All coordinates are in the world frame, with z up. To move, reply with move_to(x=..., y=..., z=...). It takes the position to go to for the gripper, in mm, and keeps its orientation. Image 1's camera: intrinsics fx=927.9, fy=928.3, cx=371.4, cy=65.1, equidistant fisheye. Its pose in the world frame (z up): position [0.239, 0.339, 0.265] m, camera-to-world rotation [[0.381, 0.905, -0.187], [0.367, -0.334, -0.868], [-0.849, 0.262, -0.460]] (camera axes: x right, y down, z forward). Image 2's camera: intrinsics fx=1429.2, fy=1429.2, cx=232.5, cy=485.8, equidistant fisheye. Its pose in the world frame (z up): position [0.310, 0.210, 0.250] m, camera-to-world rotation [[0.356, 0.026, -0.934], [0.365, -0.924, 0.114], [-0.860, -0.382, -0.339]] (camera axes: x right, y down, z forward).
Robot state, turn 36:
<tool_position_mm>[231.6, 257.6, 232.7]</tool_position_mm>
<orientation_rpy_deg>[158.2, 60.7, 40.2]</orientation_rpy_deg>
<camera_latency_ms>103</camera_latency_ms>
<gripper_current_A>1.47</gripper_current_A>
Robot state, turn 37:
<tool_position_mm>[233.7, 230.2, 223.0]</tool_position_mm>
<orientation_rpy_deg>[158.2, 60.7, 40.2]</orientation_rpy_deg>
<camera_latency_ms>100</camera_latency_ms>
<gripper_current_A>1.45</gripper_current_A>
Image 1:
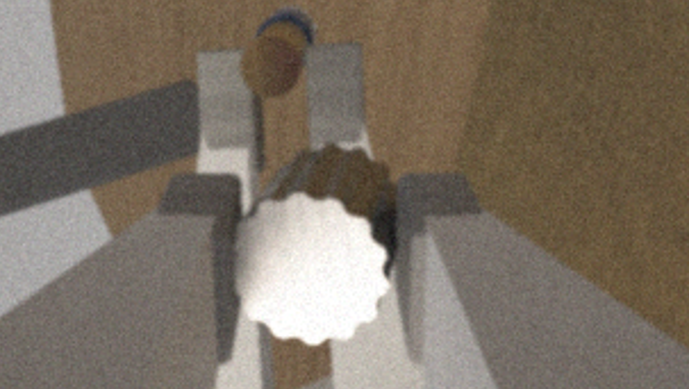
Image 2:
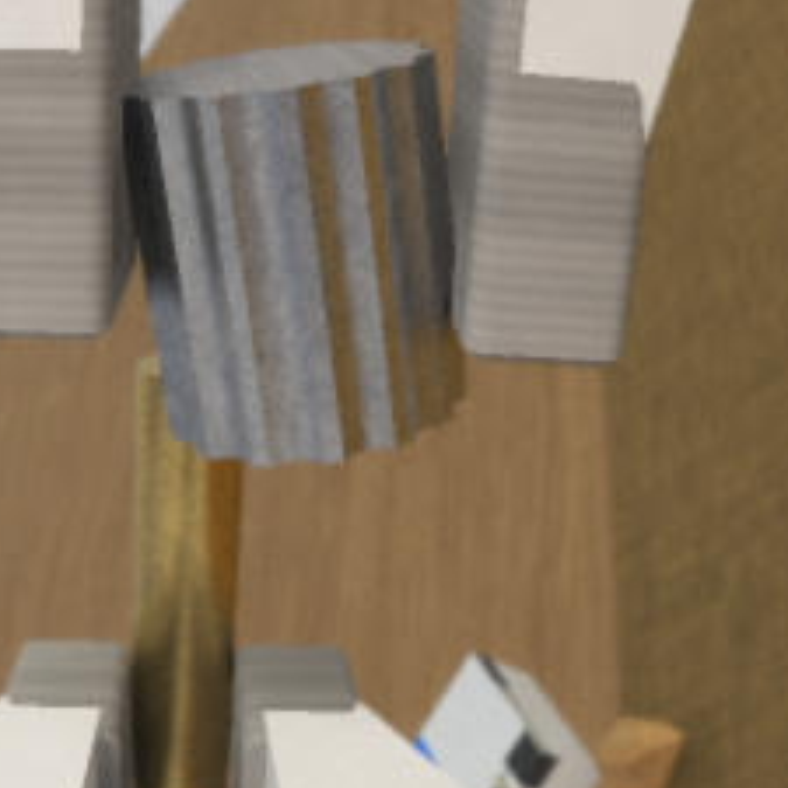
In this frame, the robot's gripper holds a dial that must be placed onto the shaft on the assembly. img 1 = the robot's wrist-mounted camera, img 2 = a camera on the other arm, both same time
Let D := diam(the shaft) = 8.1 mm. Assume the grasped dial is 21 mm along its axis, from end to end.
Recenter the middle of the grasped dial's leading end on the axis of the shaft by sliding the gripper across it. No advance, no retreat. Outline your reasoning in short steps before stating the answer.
Now at [233.7, 230.2, 223.0]
Move by [-19.4, 5.0, 3.4]
x: 233.7 - 19.4 = 214.3
y: 230.2 + 5.0 = 235.2
z: 223.0 + 3.4 = 226.4
Answer: move_to(x=214.3, y=235.2, z=226.4)
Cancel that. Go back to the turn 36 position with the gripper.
move_to(x=231.6, y=257.6, z=232.7)
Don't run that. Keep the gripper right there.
move_to(x=233.7, y=230.2, z=223.0)
